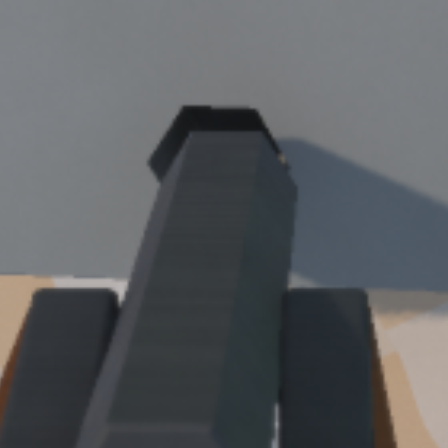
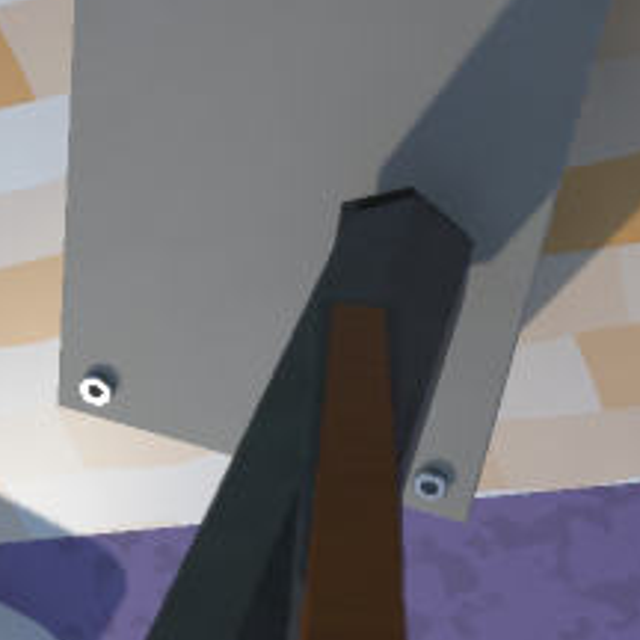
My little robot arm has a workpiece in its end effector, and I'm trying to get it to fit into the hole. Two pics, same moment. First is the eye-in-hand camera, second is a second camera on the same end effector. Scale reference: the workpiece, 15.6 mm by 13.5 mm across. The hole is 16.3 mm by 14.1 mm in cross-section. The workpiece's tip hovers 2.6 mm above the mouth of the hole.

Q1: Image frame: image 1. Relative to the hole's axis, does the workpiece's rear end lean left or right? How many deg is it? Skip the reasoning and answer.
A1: left, 0.9°
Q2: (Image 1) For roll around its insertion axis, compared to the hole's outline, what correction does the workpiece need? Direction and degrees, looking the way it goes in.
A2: Clockwise 2.4°
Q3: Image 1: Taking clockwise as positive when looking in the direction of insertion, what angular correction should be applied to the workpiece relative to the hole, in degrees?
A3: 2.4°
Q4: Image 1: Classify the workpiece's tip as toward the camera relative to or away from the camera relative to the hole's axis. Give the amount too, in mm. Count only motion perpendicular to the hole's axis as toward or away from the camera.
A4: away, 1 mm
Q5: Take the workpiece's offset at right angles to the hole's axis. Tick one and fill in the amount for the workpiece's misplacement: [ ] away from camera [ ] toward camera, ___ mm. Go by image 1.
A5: Away from camera, 1 mm
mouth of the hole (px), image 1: (218, 165)
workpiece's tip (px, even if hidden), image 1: (228, 186)
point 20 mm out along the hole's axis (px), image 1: (205, 237)
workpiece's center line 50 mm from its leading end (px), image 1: (180, 419)
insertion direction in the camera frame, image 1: [0.01, -0.38, 0.92]
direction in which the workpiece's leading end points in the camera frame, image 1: [0.02, -0.38, 0.92]
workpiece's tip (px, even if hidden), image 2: (408, 255)
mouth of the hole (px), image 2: (398, 249)
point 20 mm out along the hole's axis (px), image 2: (354, 354)
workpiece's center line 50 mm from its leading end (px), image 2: (274, 595)
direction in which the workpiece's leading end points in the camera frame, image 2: [0.25, -0.53, 0.81]
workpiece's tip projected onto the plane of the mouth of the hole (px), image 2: (413, 243)
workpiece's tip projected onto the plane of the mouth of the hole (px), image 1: (230, 177)
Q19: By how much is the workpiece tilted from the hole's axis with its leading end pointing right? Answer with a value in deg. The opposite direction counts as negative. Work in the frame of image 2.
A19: -0.3
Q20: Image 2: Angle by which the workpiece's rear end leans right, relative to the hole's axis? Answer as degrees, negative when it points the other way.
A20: 0.3
